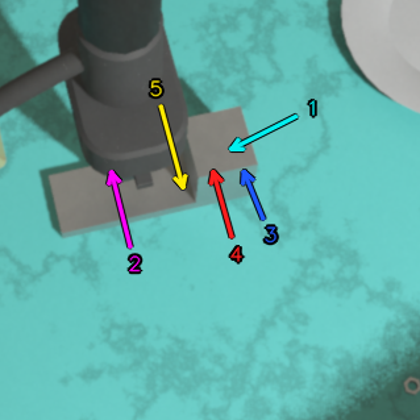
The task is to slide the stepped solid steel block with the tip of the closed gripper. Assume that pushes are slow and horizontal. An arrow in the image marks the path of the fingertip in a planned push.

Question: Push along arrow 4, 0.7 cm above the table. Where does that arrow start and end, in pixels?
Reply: From [231, 236] to [213, 171]

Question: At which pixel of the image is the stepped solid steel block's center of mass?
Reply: [187, 168]

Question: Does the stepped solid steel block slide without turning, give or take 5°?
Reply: No
